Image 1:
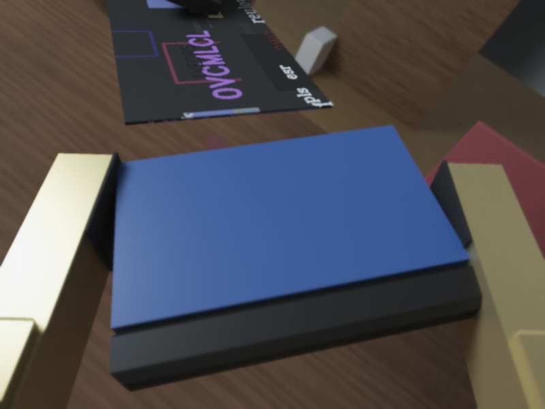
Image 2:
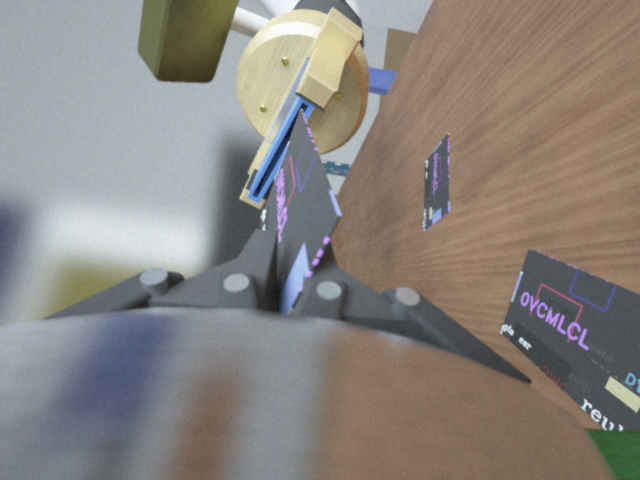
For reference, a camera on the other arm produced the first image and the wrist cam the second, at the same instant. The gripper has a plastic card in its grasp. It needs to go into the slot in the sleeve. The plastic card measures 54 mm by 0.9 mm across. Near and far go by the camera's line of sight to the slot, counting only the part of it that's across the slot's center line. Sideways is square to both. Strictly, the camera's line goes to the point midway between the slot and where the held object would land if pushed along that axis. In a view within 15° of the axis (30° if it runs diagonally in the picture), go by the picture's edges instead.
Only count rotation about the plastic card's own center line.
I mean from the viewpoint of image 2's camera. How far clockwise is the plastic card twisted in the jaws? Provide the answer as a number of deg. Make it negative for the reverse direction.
17.4
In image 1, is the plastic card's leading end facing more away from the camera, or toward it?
toward
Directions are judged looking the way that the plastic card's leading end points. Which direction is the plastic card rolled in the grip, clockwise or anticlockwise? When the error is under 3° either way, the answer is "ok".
clockwise
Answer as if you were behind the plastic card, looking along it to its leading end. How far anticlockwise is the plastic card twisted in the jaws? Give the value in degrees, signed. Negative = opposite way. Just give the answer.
-17.4
